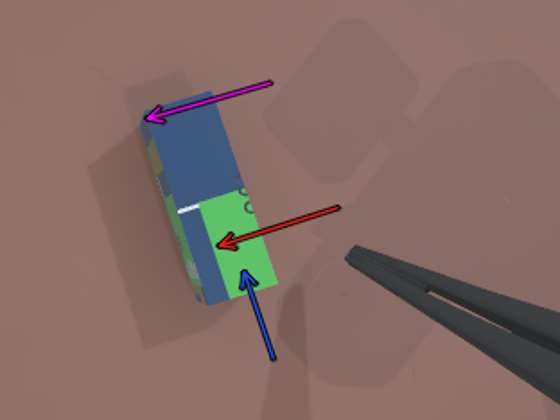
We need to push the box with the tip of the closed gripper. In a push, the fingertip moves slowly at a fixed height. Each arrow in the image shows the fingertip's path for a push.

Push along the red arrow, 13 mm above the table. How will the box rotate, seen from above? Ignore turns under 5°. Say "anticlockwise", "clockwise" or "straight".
clockwise
